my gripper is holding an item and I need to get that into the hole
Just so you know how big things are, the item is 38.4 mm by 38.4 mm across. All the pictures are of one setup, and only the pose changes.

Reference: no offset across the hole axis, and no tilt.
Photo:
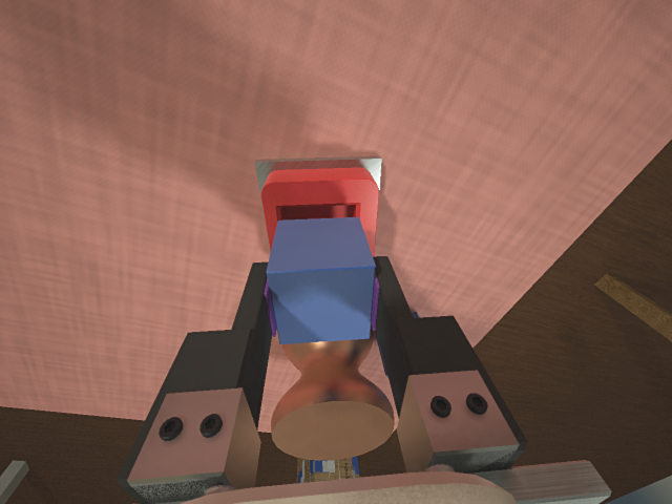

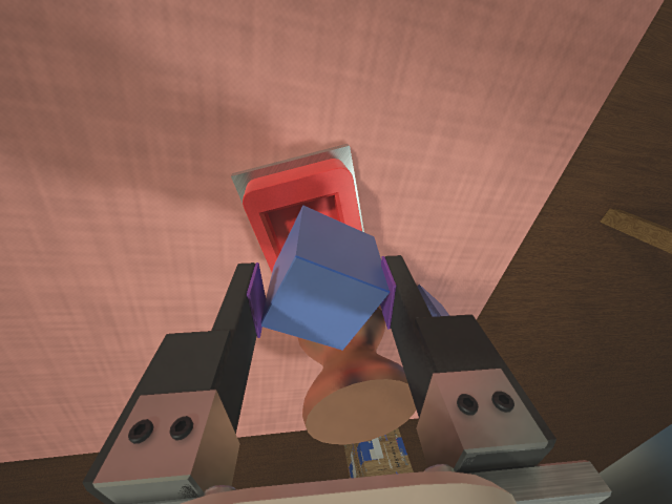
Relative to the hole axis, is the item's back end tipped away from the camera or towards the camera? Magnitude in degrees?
0°
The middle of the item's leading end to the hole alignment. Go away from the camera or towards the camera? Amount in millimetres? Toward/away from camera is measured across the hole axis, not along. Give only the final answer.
0.6 mm away
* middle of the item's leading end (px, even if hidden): (322, 251)
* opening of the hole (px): (309, 236)
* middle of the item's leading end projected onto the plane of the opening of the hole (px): (318, 233)
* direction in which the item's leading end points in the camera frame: [-0.04, -0.56, 0.83]
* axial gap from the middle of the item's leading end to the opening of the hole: 18.8 mm

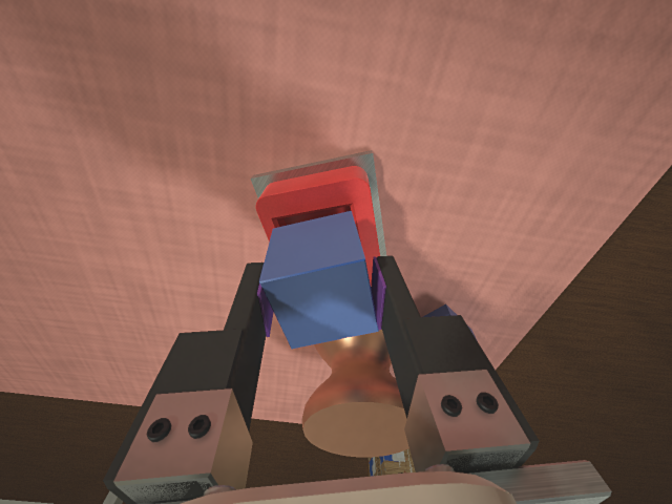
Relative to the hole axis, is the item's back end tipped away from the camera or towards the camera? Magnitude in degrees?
2° towards
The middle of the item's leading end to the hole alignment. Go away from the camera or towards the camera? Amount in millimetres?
2.9 mm away
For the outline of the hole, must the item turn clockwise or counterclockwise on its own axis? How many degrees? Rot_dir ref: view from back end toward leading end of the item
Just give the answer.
0°
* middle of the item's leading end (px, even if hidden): (321, 252)
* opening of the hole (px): (321, 245)
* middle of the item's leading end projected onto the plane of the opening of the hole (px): (322, 241)
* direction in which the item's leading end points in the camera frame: [-0.07, -0.54, 0.84]
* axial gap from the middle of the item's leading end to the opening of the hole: 10.3 mm

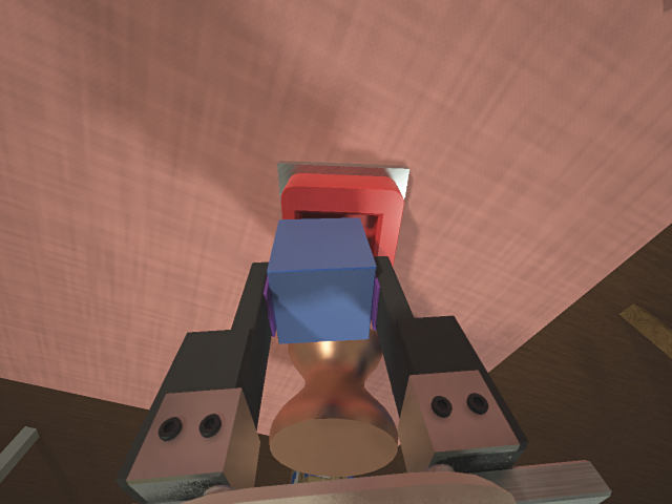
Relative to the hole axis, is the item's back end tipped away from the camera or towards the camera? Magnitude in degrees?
0°
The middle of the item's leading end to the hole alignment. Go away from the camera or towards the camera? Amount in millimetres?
0.1 mm away
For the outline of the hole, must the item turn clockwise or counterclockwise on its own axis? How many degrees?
2° clockwise
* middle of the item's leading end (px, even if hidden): (320, 252)
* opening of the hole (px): (337, 249)
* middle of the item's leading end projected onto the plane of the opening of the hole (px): (321, 248)
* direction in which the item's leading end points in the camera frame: [-0.07, -0.54, 0.84]
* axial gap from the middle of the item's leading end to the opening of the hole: 3.4 mm

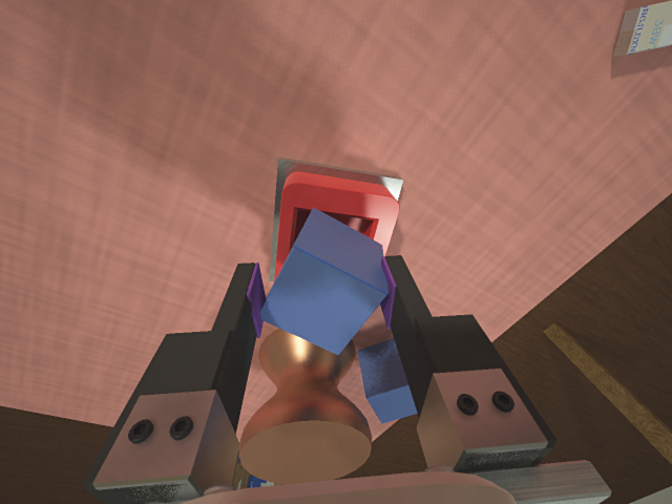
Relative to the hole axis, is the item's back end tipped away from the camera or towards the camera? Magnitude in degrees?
3° towards
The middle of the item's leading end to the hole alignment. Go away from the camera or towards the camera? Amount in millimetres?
0.0 mm
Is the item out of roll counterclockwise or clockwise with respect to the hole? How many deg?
18° clockwise
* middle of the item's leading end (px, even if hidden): (330, 255)
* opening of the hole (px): (330, 250)
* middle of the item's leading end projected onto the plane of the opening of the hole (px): (329, 250)
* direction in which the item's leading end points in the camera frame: [0.09, -0.47, 0.88]
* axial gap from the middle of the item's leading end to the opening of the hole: 5.2 mm

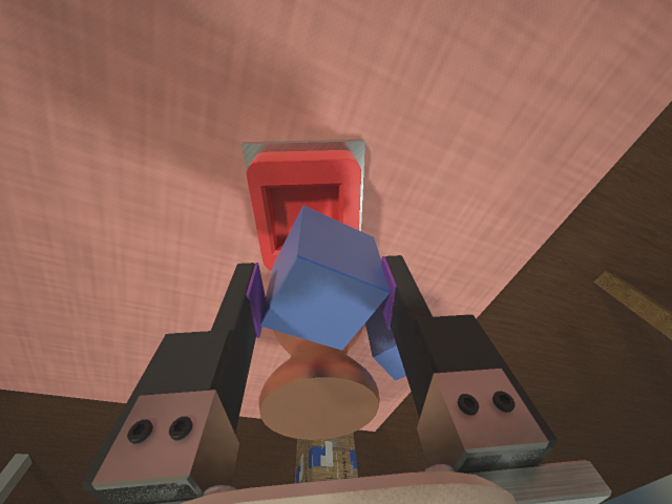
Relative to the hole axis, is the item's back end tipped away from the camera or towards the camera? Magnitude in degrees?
1° away
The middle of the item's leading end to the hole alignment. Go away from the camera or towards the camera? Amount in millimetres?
6.0 mm towards
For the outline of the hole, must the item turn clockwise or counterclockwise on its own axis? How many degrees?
29° counterclockwise
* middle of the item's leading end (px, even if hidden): (322, 251)
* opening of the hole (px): (305, 221)
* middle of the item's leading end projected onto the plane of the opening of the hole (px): (321, 231)
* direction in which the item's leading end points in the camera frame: [-0.05, -0.56, 0.83]
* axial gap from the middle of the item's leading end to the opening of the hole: 21.5 mm

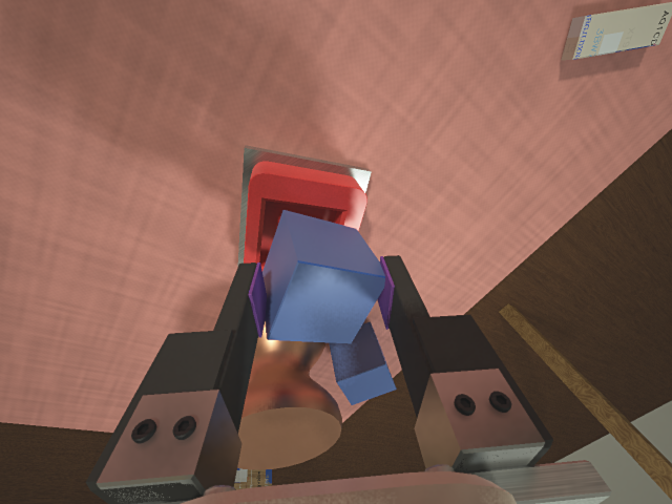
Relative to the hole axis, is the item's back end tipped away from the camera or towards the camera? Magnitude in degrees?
1° away
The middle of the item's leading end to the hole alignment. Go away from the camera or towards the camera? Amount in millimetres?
1.1 mm towards
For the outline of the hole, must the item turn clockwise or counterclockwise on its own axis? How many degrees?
10° counterclockwise
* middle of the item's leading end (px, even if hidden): (308, 252)
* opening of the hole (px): (299, 241)
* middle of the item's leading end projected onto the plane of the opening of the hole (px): (306, 242)
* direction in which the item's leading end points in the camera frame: [-0.27, -0.54, 0.79]
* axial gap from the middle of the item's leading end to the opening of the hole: 9.8 mm

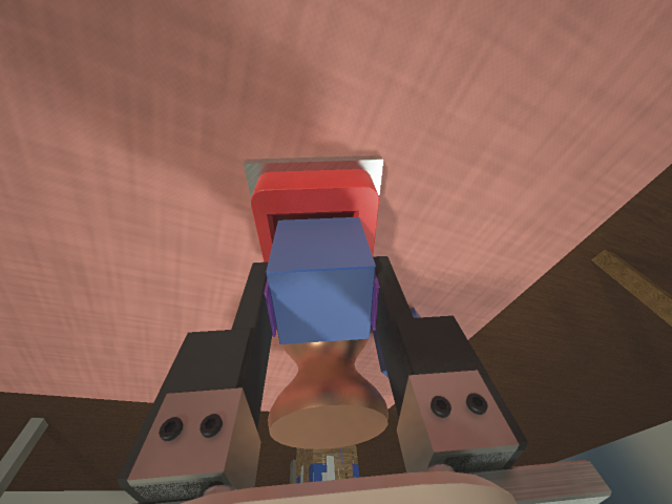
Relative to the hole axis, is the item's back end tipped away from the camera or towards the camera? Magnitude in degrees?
7° towards
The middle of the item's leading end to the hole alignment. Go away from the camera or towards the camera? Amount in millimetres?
0.7 mm towards
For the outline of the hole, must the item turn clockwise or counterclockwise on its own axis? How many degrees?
0°
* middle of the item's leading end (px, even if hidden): (320, 252)
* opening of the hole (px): (315, 248)
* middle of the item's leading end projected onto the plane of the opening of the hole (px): (320, 249)
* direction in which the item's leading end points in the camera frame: [-0.07, -0.54, 0.84]
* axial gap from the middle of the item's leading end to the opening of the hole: 2.3 mm
